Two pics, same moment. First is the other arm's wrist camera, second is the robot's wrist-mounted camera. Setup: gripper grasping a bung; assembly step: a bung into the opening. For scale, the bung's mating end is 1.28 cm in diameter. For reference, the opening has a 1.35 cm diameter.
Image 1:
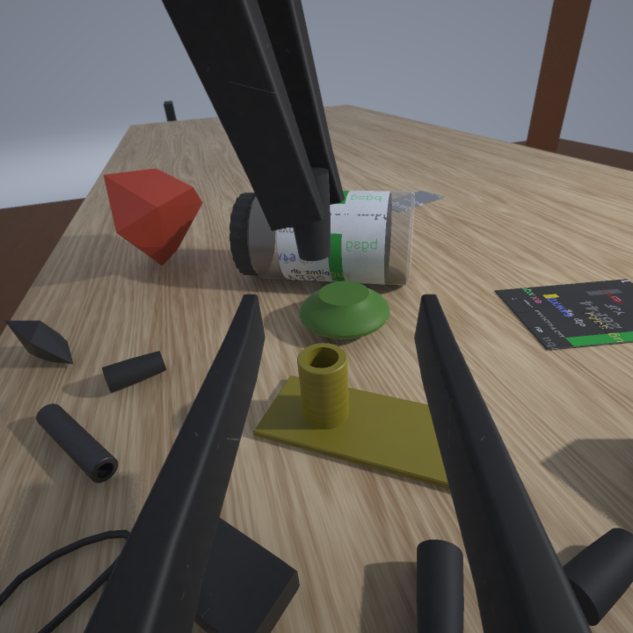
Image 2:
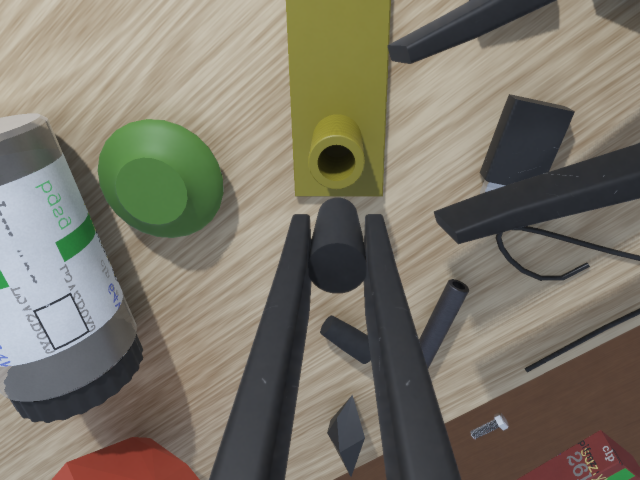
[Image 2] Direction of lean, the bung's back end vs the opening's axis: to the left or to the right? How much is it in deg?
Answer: 0°

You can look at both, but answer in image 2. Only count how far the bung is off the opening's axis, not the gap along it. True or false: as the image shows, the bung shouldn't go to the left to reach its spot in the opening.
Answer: False

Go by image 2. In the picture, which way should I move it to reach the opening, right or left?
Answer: left

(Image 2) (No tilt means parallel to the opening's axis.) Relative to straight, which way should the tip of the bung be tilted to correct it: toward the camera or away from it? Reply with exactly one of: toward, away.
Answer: away

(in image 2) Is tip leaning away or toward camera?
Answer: toward

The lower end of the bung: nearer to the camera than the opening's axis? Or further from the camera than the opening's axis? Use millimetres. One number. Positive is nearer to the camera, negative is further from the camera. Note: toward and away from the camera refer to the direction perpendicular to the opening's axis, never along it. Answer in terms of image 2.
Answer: 0.3
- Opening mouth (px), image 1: (322, 357)
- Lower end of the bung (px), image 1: (314, 254)
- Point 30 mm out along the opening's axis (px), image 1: (317, 291)
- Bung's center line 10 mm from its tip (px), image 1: (311, 226)
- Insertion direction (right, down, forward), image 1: [0.05, 0.84, 0.54]
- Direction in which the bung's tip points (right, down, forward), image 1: [0.08, 0.84, 0.53]
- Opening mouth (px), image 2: (336, 163)
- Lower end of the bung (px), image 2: (337, 215)
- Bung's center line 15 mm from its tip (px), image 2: (337, 242)
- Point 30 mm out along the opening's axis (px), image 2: (335, 195)
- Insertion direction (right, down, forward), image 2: [0.04, -0.46, 0.89]
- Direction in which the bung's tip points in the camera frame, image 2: [0.03, -0.49, 0.87]
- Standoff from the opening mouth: 45.0 mm
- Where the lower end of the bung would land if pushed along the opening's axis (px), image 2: (338, 162)
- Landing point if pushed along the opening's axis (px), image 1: (322, 358)

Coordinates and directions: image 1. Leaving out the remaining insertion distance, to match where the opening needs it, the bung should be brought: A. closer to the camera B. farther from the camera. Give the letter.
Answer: B

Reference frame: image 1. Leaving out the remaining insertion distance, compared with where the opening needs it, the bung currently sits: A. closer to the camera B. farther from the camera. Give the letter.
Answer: A
